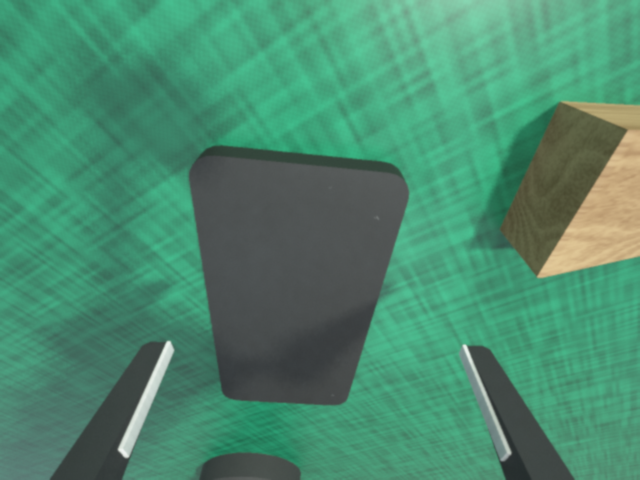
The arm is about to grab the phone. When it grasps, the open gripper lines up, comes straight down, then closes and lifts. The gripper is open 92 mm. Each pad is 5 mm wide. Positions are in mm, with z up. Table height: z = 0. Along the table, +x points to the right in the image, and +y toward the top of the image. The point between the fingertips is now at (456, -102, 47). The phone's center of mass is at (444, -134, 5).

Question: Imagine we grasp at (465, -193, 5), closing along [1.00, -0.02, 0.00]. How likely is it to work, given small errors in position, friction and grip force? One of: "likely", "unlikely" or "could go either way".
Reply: unlikely
